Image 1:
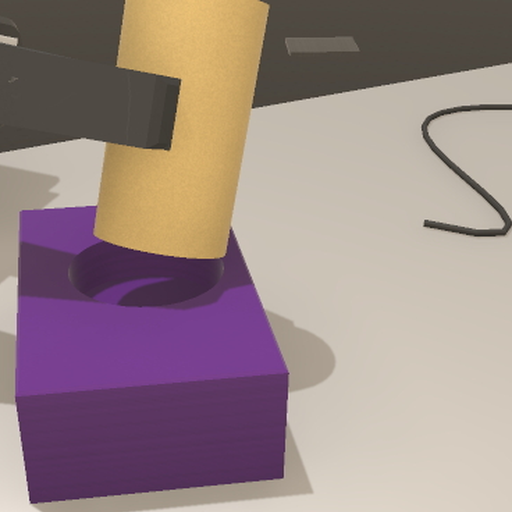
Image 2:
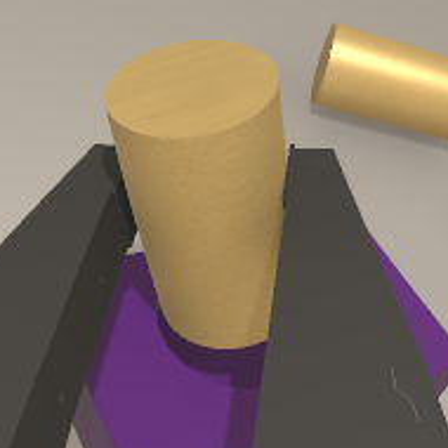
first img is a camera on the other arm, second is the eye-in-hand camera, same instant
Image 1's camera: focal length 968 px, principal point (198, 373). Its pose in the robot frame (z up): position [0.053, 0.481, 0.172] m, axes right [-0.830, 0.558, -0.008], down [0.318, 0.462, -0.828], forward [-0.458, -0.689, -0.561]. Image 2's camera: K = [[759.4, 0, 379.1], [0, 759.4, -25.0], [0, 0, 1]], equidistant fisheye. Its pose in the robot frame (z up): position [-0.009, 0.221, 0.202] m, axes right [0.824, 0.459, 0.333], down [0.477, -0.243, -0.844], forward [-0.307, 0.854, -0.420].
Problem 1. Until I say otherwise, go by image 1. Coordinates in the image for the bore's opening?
(146, 267)
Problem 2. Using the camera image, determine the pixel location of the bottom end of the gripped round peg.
(159, 243)
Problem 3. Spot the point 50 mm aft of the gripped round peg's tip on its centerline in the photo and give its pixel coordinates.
(197, 5)
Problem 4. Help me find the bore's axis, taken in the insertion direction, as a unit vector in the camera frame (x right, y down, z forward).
[0.01, 0.83, 0.56]
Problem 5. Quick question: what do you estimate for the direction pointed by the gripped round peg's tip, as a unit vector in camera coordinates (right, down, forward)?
[-0.17, 0.95, 0.28]
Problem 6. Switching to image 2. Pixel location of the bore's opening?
(238, 318)
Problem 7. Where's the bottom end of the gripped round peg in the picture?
(231, 293)
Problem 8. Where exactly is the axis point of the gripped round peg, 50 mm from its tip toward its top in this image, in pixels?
(192, 95)
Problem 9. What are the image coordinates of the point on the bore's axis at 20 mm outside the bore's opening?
(260, 260)
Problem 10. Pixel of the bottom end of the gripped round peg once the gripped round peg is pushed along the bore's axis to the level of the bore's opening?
(225, 307)
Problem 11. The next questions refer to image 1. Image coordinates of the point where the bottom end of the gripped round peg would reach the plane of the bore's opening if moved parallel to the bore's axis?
(160, 264)
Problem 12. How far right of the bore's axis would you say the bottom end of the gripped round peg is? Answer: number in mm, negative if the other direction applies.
3.3
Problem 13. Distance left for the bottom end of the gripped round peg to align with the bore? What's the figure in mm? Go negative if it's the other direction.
3.3
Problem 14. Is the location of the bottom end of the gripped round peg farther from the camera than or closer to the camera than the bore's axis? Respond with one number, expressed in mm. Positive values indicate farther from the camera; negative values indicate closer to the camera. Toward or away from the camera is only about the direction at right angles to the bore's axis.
1.5
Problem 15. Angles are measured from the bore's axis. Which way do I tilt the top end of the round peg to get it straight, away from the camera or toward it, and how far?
Toward the camera, 17 degrees
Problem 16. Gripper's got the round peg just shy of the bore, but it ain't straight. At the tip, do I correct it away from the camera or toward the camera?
Away
